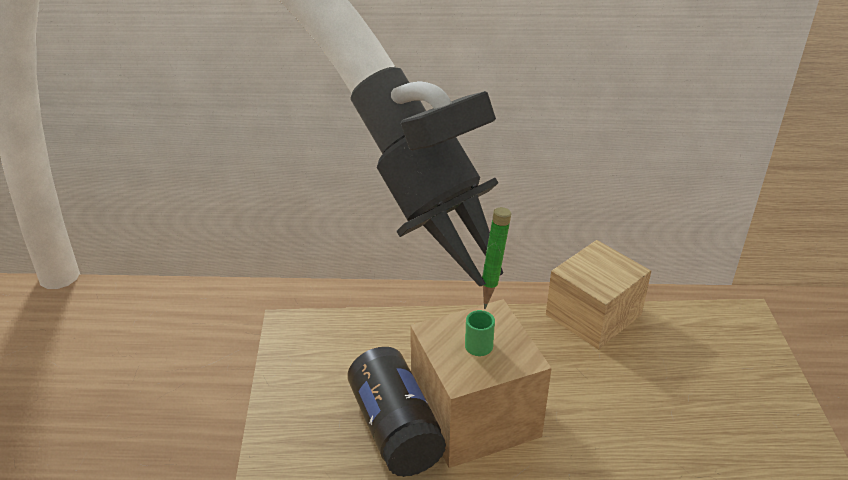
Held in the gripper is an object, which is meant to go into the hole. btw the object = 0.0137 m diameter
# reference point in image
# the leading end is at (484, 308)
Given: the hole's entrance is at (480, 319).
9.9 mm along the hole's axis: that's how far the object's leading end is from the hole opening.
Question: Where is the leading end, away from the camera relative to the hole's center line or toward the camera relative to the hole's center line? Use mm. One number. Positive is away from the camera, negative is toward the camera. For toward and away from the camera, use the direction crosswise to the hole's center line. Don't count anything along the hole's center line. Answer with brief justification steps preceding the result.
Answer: Leading end at (484, 308), hole at (480, 319)
Gap along the axis ≈ 9.9 mm
Pushed straight in, it lands at (484, 317)
Its miss has a component of 2.4 px away from the camera
Scale that way ≈ 0.84 px/mm
Offset = 2.4 / 0.84 = 2.9 mm
=> 2.9

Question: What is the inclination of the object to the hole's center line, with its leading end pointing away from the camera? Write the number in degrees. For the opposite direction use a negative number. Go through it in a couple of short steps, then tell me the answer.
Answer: Leading end at (484, 308)
50 mm back along its center line: (494, 259)
If it were straight, that would be at (487, 262)
The difference has a component of 3.7 px away from the camera
At about 0.82 px/mm, that's 3.7 / 0.82 = 4.5 mm
Its rear end leans asin(4.5 / 50) = 5° that way, so its leading end points toward the camera
=> -5

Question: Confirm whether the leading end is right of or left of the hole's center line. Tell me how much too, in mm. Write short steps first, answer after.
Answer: Leading end at (484, 308), hole at (480, 319)
Gap along the axis ≈ 9.9 mm
Pushed straight in, it lands at (484, 317)
Its miss has a component of 3.7 px right
Scale that way ≈ 1.22 px/mm
Offset = 3.7 / 1.22 = 3.0 mm
=> Right, 3.0 mm

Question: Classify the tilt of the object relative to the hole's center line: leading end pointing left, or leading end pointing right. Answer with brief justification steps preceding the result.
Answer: Leading end at (484, 308)
50 mm back along its center line: (494, 259)
If it were straight, that would be at (487, 262)
The difference has a component of 6.2 px right
At about 1.28 px/mm, that's 6.2 / 1.28 = 4.8 mm
Its rear end leans asin(4.8 / 50) = 6° that way, so its leading end points left
=> Left

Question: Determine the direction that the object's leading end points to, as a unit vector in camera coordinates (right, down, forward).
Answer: [-0.10, 0.83, 0.55]

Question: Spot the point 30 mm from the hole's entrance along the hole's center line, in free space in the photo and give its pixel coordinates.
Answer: (482, 292)

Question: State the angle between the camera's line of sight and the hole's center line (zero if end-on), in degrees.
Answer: 46 degrees

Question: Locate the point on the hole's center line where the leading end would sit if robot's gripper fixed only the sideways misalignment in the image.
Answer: (480, 311)
